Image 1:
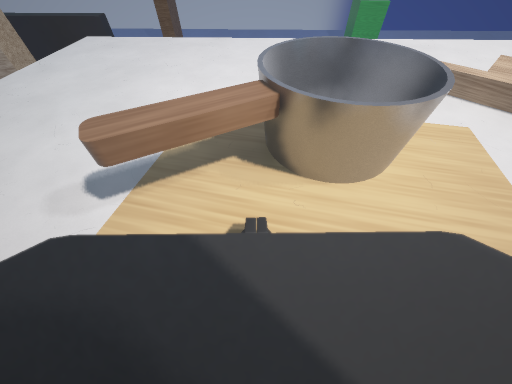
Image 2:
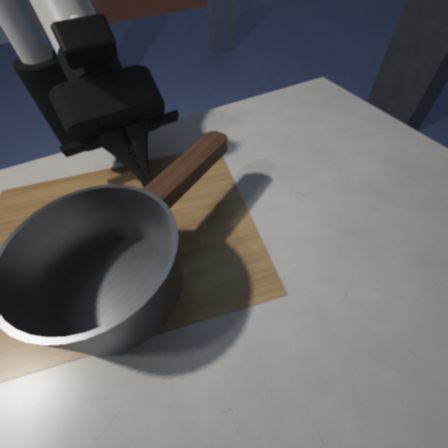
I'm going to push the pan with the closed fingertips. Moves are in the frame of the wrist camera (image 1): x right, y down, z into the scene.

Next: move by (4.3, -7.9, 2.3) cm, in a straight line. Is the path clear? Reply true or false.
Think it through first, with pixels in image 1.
Path of the gripper's tip: (256, 228) to (322, 102)
Height above the table: 0.7 cm to 4.1 cm
After 5.4 cm, a finger hits the pan at (306, 139).
Answer: false

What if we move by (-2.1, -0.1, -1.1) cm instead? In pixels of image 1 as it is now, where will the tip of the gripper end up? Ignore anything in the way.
(214, 230)

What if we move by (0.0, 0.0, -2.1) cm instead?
(256, 236)
